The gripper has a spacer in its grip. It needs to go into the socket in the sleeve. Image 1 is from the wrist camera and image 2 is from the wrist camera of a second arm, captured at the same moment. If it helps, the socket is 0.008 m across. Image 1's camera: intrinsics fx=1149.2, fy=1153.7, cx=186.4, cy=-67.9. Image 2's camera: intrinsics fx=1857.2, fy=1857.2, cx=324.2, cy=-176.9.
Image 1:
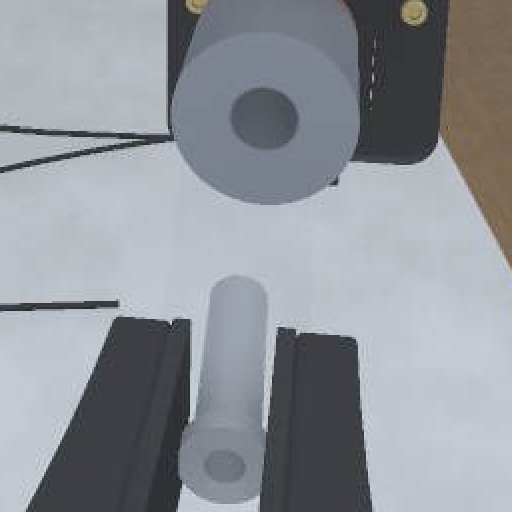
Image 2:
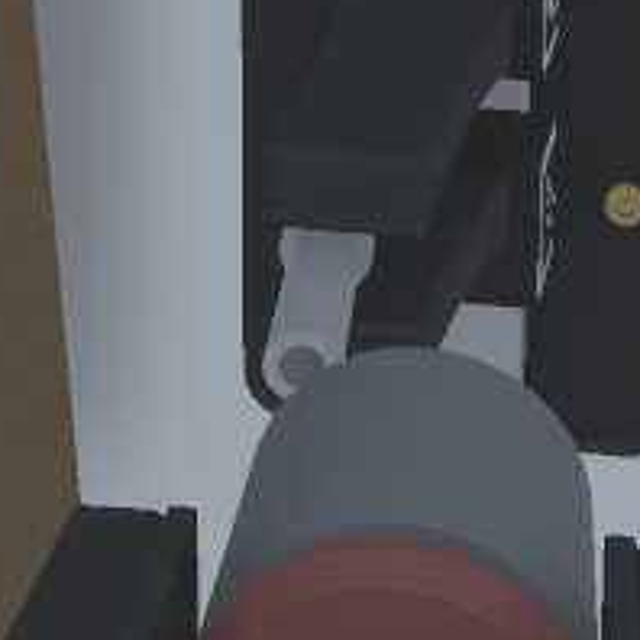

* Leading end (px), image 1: (238, 300)
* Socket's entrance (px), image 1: (264, 120)
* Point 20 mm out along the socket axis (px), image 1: (250, 208)
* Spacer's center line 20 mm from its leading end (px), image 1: (226, 441)
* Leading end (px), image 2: (301, 367)
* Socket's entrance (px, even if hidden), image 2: (418, 508)
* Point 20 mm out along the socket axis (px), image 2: (437, 368)
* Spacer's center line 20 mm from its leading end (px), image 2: (325, 255)
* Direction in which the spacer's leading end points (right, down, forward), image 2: [-0.09, 0.21, -0.97]
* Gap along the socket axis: 20.9 mm
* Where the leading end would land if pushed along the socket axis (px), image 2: (260, 511)
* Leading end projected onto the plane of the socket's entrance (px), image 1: (254, 198)
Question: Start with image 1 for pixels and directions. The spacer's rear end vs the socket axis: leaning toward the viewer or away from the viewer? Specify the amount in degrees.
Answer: Away, 1°
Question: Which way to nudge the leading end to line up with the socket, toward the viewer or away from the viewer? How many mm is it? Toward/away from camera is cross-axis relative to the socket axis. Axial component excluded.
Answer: Toward, 10.5 mm
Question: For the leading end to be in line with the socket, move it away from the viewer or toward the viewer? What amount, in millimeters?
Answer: Toward, 10.5 mm
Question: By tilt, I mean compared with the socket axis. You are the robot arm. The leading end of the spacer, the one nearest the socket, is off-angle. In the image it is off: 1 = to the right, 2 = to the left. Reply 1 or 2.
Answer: 2
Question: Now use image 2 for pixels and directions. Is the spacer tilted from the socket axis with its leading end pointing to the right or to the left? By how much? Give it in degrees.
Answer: Right, 2°
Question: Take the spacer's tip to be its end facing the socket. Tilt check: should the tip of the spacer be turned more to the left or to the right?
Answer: left
